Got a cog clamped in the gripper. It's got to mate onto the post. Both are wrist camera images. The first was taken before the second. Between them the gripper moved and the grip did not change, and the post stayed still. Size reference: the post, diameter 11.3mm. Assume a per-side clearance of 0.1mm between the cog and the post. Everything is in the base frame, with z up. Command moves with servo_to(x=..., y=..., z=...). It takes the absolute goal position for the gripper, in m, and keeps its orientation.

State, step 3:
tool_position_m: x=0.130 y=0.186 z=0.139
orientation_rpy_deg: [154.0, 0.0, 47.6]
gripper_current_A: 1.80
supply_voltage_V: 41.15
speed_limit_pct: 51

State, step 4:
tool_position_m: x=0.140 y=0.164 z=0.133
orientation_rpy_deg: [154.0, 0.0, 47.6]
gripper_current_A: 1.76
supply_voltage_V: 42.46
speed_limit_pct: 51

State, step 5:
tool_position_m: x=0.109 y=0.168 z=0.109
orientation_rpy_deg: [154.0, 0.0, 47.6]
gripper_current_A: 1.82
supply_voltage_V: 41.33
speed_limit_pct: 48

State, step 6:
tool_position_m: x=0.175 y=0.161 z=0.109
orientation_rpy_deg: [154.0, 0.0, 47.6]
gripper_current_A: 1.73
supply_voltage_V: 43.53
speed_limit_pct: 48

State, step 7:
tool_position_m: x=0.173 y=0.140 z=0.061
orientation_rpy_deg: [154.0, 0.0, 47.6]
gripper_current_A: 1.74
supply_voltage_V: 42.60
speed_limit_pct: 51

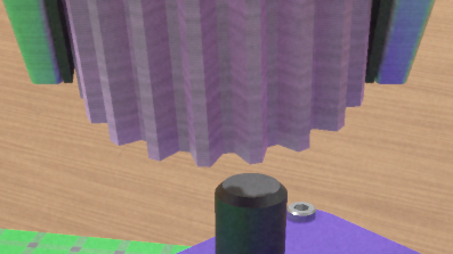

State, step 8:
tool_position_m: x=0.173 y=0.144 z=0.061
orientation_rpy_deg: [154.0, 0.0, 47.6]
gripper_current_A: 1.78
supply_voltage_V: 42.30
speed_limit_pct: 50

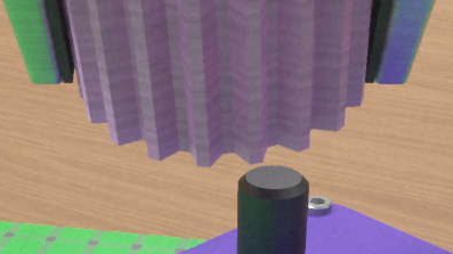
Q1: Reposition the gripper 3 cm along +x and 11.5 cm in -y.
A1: servo_to(x=0.203, y=0.029, z=0.061)
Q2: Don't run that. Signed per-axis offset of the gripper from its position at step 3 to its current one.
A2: x=0.043 y=-0.042 z=-0.078
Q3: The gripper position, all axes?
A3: x=0.173 y=0.144 z=0.061
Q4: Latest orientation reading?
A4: [154.0, 0.0, 47.6]
